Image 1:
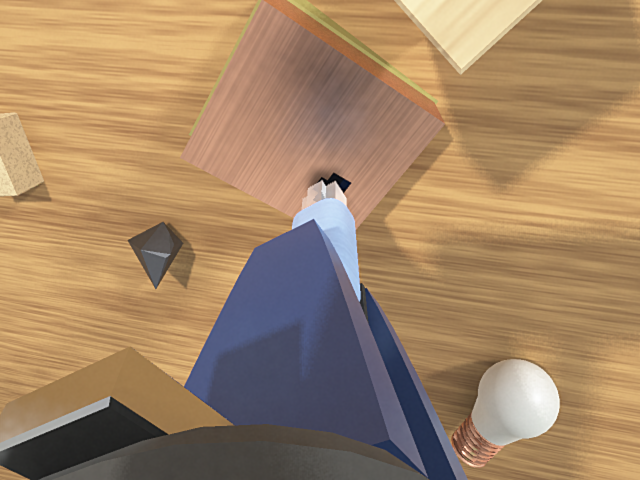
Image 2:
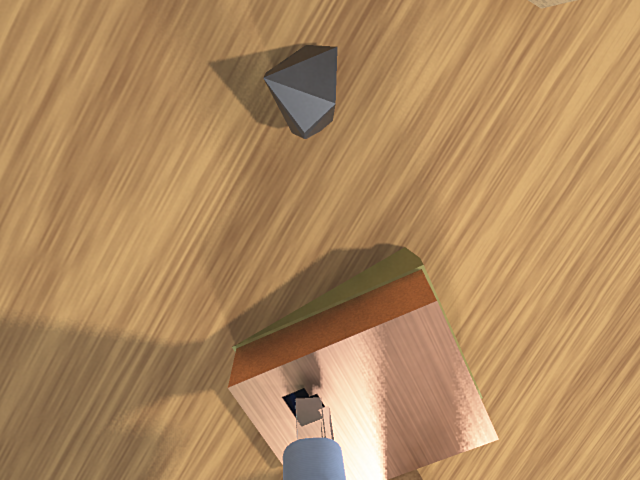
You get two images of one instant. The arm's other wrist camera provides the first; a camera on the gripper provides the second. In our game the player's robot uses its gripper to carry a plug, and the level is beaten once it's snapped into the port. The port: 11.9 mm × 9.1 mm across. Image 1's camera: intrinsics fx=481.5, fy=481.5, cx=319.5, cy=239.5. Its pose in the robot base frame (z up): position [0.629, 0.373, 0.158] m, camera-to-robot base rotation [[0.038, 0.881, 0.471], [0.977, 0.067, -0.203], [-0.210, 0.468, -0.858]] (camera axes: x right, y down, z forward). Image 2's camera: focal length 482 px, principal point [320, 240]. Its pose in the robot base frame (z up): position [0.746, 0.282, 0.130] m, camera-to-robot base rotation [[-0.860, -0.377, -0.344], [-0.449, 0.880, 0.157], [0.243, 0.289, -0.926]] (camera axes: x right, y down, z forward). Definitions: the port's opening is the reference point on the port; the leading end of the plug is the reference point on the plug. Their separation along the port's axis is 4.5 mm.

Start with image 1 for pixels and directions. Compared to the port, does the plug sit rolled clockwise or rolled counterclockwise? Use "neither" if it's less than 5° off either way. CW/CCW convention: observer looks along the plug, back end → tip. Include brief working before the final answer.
Across its tip, its midline runs from [308, 206] to [340, 189]
Matched to the port, that would run from [314, 211] to [334, 183]
So it's rolled about 26° clockwise
Answer: clockwise
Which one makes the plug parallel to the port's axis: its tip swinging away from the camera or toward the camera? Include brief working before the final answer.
Tip at [324, 197]
10 mm back along its center line: [324, 214]
If it were straight, that would be at [324, 215]
The difference has a component of 1.7 px toward the camera
At about 2.9 px/mm, that's 1.7 / 2.9 = 0.6 mm
Its back end leans asin(0.6 / 10) = 3° that way, so its tip points away from the camera
Answer: toward
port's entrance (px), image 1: [332, 191]
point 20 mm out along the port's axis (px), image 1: [332, 227]
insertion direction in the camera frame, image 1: [0.01, -0.59, 0.81]
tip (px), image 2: [308, 414]
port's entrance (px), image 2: [302, 407]
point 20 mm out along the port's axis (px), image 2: [302, 468]
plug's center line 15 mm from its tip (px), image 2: [312, 461]
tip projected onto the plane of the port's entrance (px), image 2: [308, 402]
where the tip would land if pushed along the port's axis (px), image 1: [324, 190]
